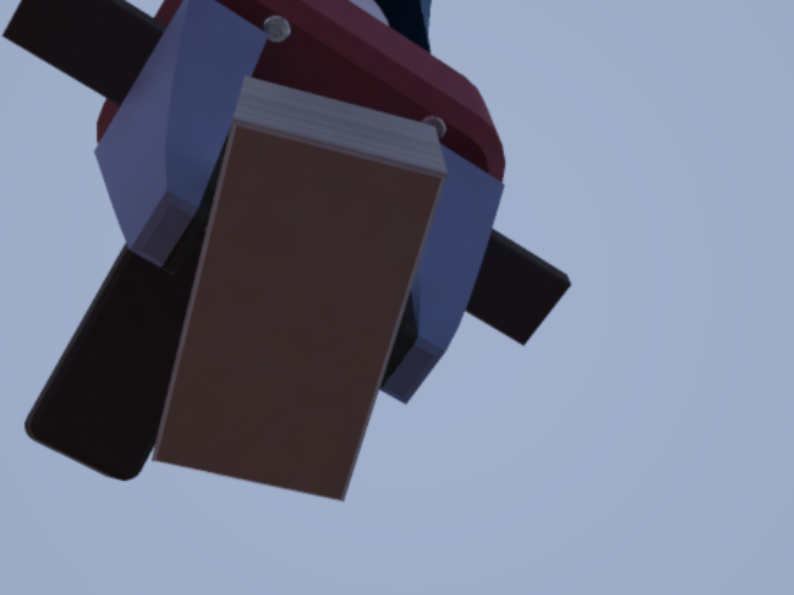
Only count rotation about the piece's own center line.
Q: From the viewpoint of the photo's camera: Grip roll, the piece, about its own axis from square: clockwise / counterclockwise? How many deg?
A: 18° counterclockwise
